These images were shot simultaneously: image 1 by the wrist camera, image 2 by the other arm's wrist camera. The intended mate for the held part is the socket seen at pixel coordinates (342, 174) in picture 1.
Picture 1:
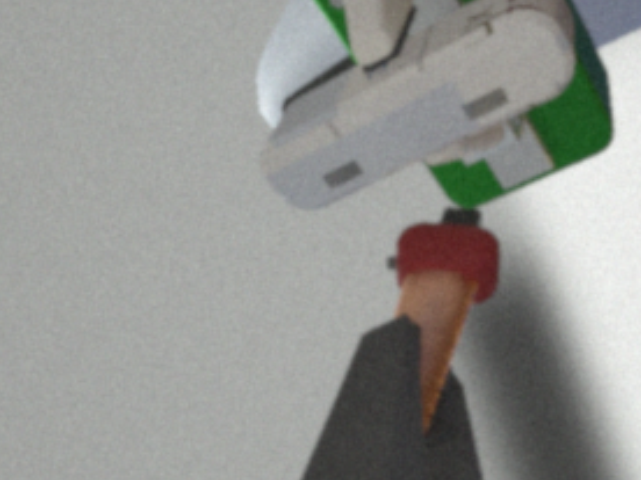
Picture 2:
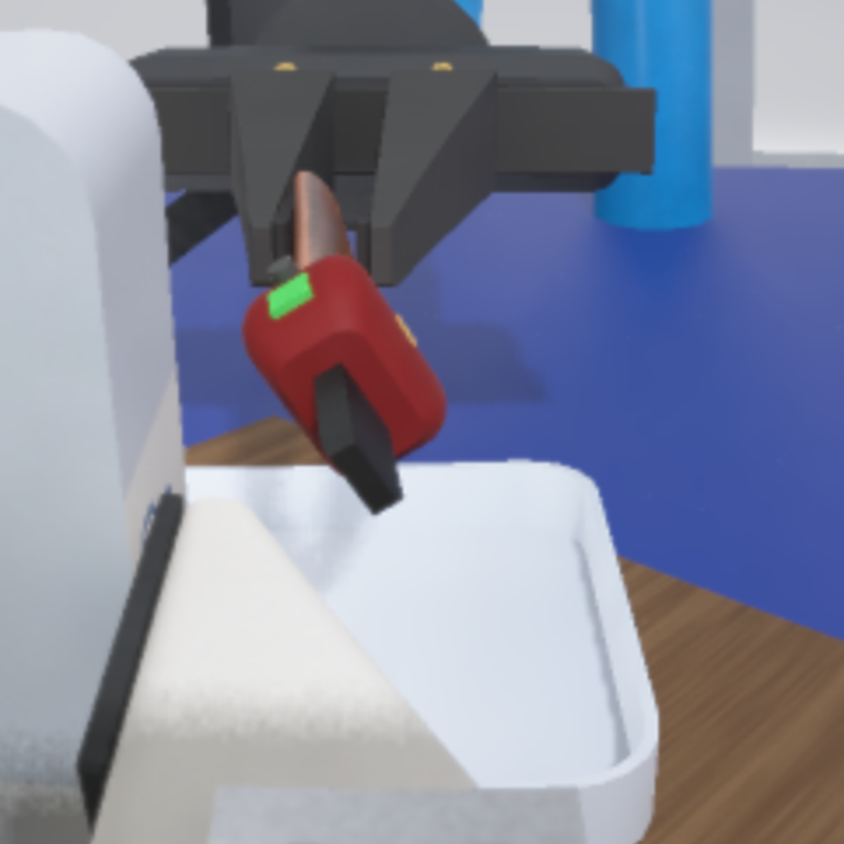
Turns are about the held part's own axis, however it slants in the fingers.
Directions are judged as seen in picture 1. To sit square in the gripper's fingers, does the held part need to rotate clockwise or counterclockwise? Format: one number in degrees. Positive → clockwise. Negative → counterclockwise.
-31

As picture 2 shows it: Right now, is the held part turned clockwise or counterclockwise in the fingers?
counterclockwise

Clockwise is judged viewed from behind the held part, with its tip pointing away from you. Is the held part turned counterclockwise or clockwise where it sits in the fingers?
clockwise
